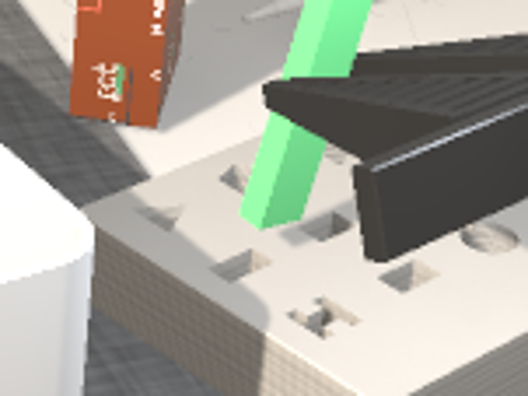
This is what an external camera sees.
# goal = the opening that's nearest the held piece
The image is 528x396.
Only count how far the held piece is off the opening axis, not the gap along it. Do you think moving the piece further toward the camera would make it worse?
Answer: No

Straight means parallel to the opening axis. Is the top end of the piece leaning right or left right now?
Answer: Right

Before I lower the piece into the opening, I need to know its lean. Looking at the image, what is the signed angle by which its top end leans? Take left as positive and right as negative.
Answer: -10°

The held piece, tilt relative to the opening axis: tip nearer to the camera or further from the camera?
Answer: Nearer

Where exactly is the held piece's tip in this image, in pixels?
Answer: [270, 216]

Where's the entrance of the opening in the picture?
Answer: [241, 265]

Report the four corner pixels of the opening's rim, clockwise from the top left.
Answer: [206, 268], [252, 248], [275, 262], [229, 283]

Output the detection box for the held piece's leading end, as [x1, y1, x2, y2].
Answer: [238, 203, 301, 230]

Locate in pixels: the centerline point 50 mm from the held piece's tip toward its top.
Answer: [333, 20]

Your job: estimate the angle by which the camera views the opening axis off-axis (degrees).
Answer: 58°

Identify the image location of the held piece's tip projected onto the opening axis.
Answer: [245, 229]

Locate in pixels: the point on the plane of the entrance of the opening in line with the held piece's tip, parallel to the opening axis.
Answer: [266, 252]

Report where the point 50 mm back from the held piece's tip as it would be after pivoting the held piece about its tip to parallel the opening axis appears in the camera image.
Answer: [293, 17]
